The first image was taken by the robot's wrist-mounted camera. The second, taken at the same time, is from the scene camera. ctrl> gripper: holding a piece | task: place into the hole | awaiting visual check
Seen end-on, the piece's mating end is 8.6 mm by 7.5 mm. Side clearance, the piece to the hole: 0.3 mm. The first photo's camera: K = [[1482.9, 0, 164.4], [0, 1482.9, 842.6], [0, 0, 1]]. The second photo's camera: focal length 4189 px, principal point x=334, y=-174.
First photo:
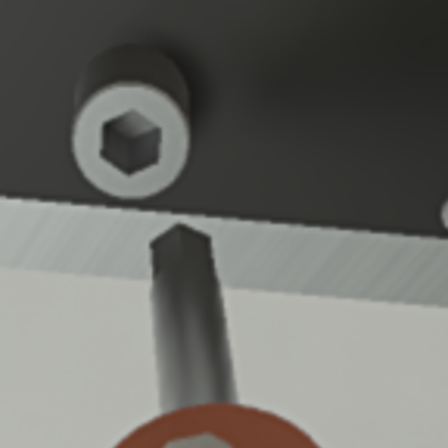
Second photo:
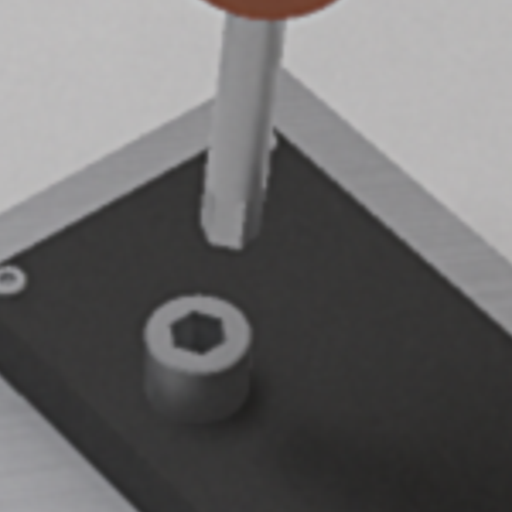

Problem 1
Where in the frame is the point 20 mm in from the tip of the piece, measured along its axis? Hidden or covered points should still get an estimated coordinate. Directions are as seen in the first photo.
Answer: x=191, y=339
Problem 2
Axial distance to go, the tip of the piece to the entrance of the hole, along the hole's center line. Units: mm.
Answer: 26.9 mm
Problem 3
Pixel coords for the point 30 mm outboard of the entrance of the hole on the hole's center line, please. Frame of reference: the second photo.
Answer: x=200, y=190
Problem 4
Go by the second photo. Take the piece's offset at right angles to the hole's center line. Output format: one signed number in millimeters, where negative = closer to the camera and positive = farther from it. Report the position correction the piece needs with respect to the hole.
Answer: 4.9
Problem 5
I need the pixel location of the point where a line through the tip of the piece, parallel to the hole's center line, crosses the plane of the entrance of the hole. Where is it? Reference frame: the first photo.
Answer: x=179, y=146
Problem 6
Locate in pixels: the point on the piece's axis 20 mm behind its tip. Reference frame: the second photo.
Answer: x=242, y=131
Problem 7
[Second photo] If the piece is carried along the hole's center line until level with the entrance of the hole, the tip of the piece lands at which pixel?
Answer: x=226, y=357
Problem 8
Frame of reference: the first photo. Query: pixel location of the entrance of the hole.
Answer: x=130, y=143
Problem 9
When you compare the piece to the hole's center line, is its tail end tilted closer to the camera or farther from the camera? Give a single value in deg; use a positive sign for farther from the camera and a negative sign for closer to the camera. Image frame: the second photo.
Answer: 0
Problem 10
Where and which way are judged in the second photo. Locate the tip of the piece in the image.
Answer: x=229, y=230
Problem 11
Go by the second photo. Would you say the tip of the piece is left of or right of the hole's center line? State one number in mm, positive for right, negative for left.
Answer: 4.4
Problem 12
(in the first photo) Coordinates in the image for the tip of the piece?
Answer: x=181, y=253
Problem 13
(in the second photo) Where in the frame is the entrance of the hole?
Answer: x=198, y=332
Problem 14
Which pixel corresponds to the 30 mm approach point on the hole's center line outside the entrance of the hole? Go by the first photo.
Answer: x=127, y=264
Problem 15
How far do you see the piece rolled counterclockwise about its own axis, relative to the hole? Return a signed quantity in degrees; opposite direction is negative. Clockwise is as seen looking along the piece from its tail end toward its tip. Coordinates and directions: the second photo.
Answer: 10
